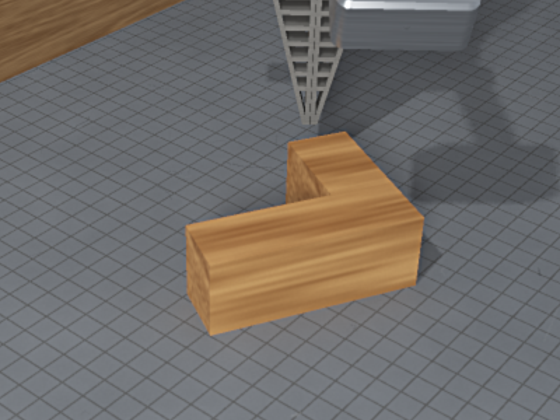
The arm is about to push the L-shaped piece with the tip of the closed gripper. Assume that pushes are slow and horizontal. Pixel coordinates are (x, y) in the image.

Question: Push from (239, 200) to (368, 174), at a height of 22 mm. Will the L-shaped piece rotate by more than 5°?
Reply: Yes
